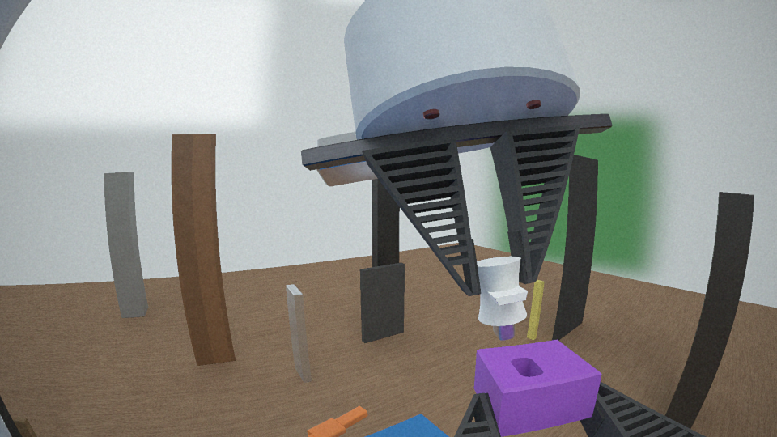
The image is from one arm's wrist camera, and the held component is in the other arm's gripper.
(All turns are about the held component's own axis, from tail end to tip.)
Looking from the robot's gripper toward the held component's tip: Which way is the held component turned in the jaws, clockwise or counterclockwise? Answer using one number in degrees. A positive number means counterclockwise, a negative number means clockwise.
-4

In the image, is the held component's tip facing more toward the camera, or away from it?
Away

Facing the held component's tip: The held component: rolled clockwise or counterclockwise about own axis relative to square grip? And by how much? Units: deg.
Counterclockwise, 4°
